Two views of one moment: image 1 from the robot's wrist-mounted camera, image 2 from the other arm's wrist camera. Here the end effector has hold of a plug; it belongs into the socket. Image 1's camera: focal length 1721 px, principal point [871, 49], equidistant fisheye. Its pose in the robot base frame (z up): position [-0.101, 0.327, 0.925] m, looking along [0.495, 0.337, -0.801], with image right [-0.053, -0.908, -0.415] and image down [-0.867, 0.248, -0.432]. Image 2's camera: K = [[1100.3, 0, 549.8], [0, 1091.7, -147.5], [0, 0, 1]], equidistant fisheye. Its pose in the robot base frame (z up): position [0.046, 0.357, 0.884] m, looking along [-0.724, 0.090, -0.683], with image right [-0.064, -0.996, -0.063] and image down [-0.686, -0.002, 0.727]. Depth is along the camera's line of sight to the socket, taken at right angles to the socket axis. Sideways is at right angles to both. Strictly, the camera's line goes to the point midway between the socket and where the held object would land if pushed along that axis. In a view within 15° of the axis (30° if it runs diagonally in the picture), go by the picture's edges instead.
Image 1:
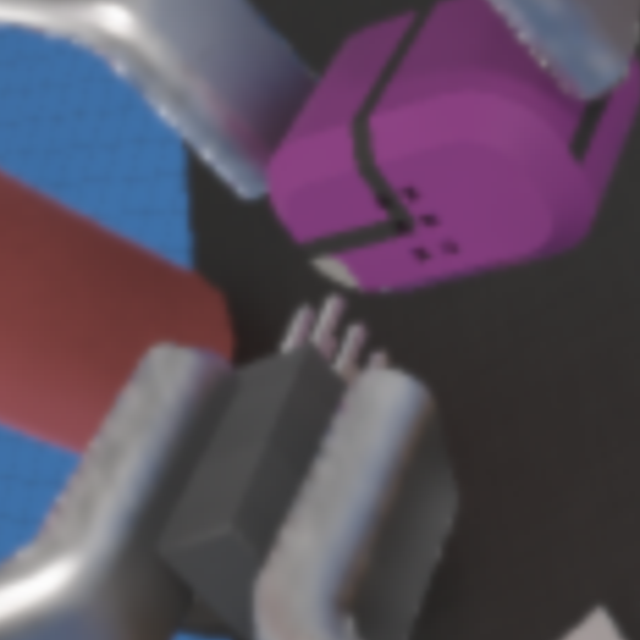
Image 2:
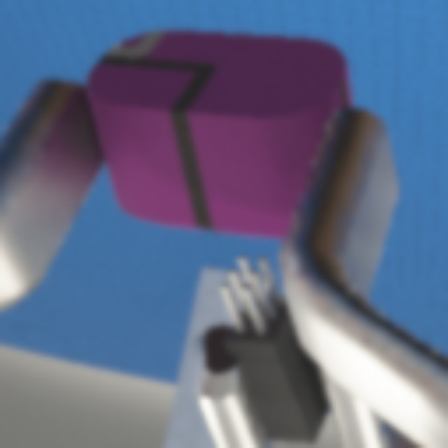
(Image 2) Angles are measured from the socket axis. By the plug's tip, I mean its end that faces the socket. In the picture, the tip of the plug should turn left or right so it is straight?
right
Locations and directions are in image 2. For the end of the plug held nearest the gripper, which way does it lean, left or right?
right
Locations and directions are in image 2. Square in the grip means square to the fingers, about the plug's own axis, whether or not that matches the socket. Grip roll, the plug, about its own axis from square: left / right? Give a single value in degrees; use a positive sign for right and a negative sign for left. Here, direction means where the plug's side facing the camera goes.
-26
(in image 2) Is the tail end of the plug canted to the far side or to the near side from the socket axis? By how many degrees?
Near side, 7 deg
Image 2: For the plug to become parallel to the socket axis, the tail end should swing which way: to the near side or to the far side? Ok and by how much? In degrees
Far side, 7 deg
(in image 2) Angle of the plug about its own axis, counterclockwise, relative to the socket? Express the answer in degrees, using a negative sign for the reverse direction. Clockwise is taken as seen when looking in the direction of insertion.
+3
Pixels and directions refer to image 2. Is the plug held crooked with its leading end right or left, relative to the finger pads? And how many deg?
Left, 4 deg
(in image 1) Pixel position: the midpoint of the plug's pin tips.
[344, 334]
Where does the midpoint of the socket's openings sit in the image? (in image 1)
[416, 226]
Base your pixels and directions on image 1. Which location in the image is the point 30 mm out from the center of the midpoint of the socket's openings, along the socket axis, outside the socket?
[250, 564]
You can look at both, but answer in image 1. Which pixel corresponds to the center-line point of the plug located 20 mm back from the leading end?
[254, 552]
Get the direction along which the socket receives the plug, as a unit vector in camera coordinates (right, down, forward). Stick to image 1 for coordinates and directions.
[0.14, -0.58, 0.80]
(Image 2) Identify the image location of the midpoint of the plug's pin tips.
[243, 271]
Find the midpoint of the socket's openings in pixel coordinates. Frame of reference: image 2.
[241, 198]
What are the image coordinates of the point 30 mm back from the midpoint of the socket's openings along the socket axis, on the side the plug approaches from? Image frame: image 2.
[287, 391]
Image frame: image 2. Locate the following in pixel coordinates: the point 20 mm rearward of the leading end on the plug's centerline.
[296, 401]
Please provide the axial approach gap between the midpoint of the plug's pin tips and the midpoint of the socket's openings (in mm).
10.5 mm
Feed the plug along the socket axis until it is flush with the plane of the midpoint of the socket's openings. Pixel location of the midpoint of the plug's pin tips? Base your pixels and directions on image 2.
[226, 197]
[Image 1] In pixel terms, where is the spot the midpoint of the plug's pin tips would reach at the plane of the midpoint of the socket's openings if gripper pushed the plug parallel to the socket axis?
[397, 230]
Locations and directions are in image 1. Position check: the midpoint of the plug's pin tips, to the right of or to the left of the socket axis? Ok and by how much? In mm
Left, 1.0 mm
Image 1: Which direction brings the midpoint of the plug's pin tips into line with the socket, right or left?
Right
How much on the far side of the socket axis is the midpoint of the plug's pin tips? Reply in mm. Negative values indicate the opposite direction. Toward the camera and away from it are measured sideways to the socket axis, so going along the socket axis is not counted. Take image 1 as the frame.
+1.3
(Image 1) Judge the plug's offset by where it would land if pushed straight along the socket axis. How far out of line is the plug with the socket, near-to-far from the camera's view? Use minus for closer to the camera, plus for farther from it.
+1.3 mm
